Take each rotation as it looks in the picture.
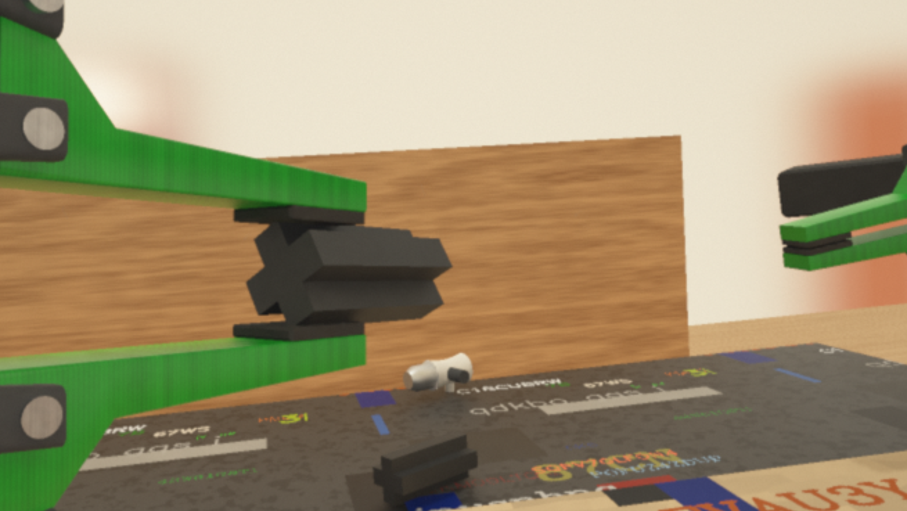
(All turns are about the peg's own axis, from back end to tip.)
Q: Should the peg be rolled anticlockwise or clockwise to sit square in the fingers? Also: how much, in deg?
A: 29.7° clockwise
